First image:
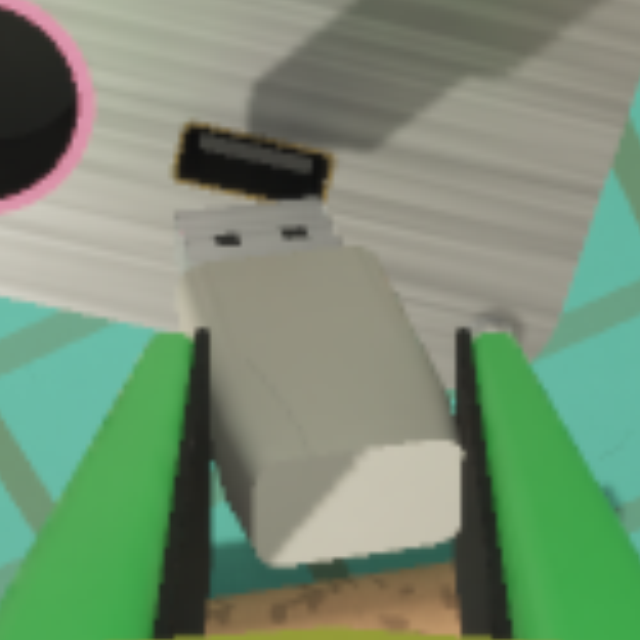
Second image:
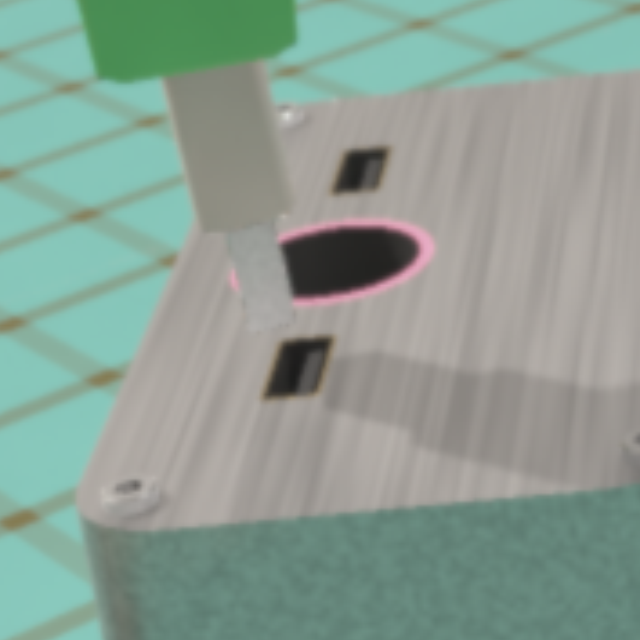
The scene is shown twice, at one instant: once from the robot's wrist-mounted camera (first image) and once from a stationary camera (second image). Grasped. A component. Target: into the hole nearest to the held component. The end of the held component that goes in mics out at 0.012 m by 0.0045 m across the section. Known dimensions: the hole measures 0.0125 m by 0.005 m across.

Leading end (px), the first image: [247, 227]
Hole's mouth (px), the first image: [253, 167]
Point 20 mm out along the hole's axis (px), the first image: [255, 274]
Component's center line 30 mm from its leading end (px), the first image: [334, 439]
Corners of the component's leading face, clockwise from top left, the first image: [172, 210], [320, 195], [319, 244], [173, 260]
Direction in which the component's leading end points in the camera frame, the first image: [-0.23, -0.38, 0.89]
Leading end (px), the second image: [264, 293]
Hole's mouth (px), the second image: [299, 367]
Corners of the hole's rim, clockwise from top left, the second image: [282, 340], [334, 335], [316, 395], [262, 400]
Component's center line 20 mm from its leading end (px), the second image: [221, 110]
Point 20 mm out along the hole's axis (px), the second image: [265, 167]
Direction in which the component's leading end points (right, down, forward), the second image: [0.12, 0.85, 0.51]
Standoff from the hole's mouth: 8 mm
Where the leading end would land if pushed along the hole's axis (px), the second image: [277, 369]
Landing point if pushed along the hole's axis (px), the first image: [246, 188]
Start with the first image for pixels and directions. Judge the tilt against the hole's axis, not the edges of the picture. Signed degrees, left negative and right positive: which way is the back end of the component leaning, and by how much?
+11°
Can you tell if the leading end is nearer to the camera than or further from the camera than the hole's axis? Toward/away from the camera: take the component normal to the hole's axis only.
Further
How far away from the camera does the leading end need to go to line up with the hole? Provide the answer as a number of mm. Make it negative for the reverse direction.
-2
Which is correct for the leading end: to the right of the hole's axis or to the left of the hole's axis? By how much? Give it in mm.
Left, 1 mm
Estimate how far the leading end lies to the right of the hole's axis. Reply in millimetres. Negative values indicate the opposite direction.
-1
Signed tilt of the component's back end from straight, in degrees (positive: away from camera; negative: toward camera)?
+3°
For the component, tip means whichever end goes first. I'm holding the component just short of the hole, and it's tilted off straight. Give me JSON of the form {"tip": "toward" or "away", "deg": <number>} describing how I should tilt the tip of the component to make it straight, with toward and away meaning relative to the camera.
{"tip": "away", "deg": 3}
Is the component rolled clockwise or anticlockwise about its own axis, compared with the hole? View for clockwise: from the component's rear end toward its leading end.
Anticlockwise
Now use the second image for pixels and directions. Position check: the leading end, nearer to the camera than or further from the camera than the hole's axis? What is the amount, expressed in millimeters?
0 mm
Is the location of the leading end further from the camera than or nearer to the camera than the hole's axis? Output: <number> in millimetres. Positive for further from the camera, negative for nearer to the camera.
0
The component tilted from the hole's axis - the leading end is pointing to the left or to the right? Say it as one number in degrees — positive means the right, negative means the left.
3
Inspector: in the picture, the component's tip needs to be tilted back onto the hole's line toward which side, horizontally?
Left
